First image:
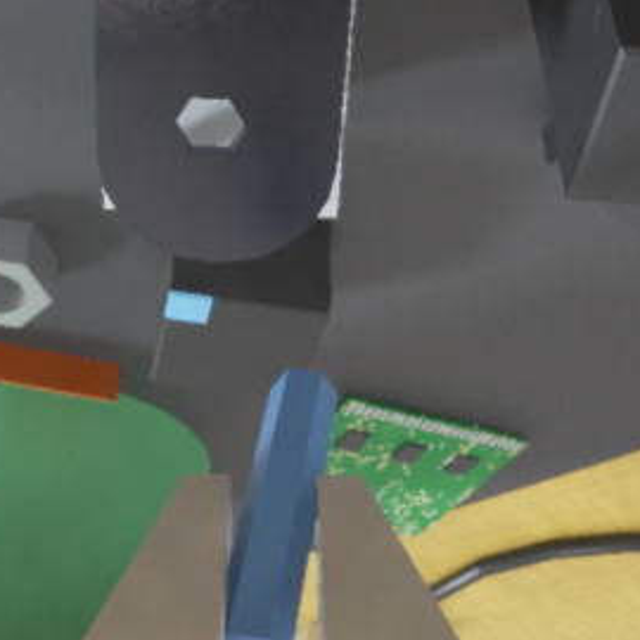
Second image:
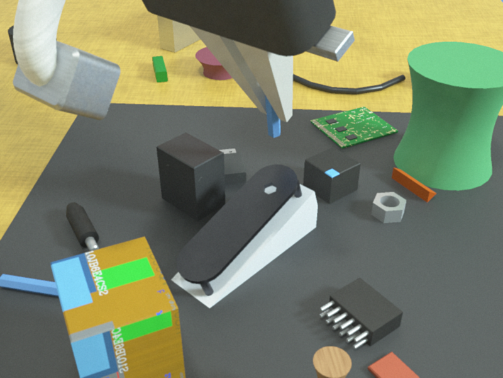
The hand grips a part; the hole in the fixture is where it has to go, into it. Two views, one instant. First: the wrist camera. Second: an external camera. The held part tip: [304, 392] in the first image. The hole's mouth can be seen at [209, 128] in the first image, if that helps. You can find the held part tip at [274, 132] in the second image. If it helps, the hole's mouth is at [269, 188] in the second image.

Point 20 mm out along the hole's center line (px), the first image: [199, 214]
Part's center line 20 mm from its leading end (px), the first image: [278, 516]
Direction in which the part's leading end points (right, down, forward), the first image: [0.13, -0.62, 0.77]
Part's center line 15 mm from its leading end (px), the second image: [273, 115]
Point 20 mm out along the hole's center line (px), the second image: [262, 165]
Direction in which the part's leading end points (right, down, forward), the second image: [0.08, 0.59, 0.80]
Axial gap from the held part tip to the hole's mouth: 18 mm
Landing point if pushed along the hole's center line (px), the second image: [280, 153]
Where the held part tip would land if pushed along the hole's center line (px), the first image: [302, 304]
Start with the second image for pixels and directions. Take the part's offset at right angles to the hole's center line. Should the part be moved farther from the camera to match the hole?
No
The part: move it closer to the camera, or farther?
Closer
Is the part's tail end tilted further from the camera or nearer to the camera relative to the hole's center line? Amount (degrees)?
5° nearer
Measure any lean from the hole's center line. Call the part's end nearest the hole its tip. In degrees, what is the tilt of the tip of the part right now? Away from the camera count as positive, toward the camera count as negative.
+5°
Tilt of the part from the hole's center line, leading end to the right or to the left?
Left
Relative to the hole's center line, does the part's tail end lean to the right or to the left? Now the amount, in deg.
7° right
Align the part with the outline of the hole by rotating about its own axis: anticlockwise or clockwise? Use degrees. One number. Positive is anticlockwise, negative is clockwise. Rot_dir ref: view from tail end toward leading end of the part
-2
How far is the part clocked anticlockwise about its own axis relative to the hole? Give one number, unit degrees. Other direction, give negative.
+2
